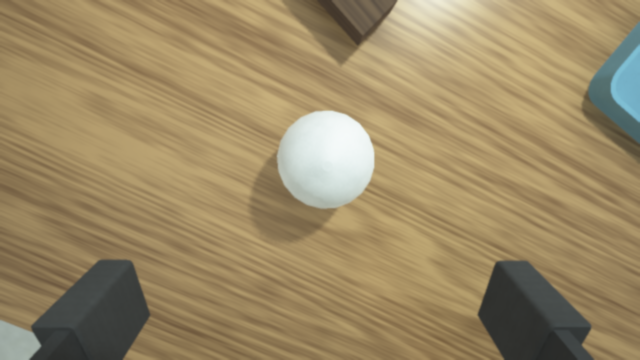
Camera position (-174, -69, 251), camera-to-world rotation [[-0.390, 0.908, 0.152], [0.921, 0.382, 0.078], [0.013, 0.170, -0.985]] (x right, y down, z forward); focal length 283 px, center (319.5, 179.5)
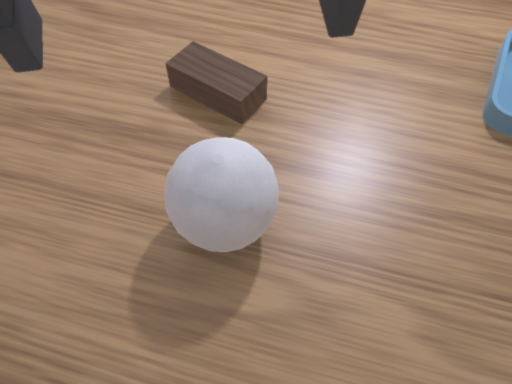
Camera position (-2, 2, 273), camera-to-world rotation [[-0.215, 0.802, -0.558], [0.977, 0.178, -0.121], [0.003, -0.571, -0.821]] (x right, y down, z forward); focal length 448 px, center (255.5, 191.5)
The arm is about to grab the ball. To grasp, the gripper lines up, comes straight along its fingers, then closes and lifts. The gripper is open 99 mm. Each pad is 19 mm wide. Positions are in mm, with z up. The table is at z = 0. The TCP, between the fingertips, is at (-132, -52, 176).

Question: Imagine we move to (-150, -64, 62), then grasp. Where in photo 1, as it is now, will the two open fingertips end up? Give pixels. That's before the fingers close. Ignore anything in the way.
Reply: (235, 166) and (382, 167)

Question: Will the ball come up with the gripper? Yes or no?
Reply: No

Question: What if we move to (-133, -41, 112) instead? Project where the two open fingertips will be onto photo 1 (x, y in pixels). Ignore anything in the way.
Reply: (238, 226) and (431, 227)

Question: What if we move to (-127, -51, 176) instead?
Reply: (141, 305) and (479, 305)

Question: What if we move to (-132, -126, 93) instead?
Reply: (103, 159) and (281, 160)

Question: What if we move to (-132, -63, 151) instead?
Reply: (153, 241) and (419, 242)
